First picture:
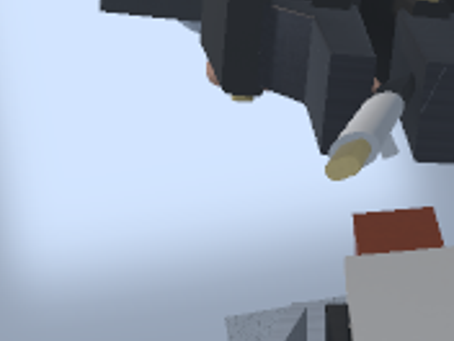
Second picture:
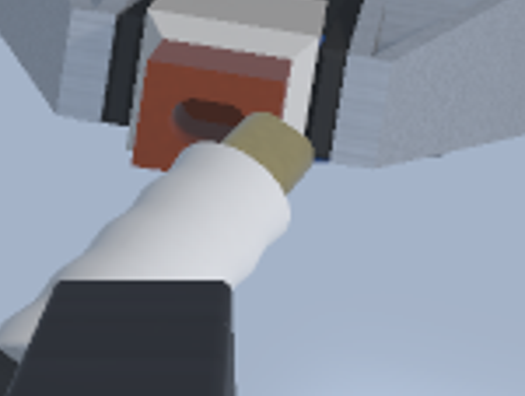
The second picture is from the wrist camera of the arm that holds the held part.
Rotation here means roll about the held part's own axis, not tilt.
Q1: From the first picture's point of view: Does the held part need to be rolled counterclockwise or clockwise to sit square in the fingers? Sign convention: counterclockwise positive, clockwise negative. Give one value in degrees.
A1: -31
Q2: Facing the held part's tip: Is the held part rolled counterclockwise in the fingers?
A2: yes
